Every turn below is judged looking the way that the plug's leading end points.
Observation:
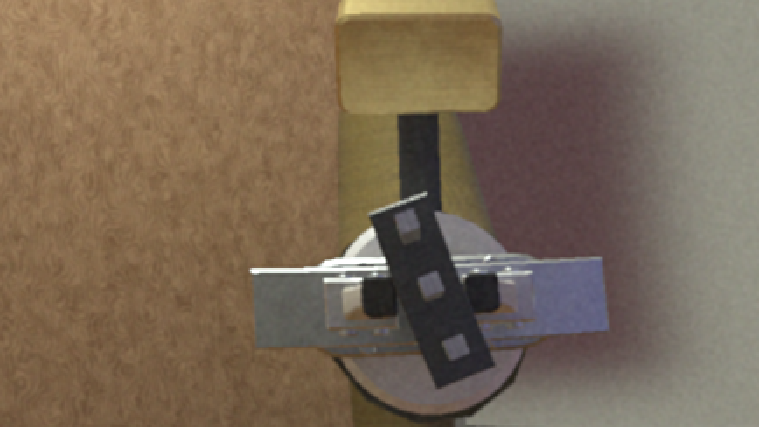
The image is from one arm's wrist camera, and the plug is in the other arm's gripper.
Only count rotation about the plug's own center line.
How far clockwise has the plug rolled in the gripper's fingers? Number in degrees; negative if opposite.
18
